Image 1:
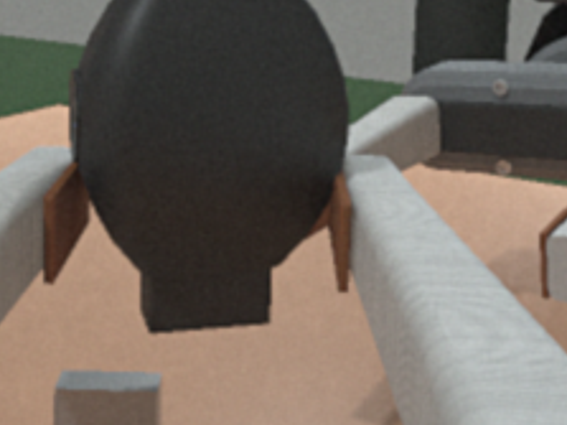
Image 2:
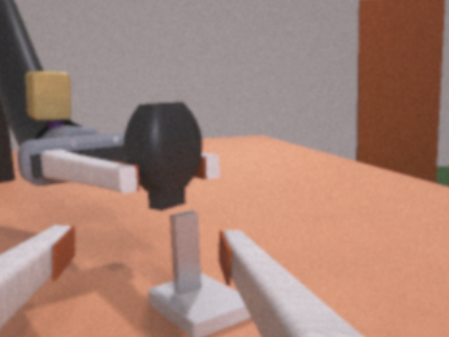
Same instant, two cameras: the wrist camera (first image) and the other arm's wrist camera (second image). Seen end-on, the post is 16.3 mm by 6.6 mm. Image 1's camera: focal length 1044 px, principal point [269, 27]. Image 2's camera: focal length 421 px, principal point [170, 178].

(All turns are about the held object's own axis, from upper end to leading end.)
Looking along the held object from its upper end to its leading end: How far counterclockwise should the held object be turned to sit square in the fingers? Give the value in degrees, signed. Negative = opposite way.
-16
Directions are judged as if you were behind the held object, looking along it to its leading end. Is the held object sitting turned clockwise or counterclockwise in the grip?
counterclockwise
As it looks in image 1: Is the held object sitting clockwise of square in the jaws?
no
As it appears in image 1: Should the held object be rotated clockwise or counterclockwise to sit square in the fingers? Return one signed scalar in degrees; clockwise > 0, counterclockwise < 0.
16
